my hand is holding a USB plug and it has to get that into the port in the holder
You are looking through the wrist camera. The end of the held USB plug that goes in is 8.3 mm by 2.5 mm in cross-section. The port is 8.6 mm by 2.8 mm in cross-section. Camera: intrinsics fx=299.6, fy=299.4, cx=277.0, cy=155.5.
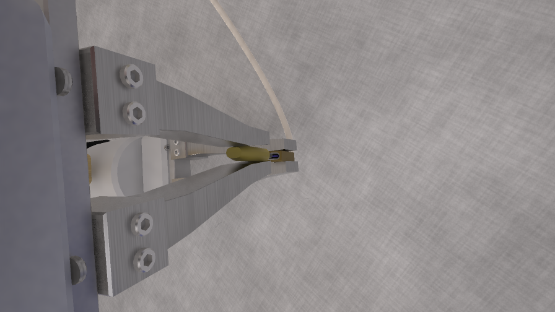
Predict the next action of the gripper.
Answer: It's lined up and straight, so push it straight in.
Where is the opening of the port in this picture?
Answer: (271, 156)
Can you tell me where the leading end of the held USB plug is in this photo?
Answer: (265, 155)
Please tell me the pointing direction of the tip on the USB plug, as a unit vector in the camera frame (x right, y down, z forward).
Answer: [0.35, 0.04, 0.94]
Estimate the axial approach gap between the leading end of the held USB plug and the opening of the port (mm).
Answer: 9 mm
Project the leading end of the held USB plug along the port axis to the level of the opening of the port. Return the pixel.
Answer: (272, 156)
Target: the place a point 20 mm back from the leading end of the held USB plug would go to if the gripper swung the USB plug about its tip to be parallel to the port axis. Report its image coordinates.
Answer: (249, 154)
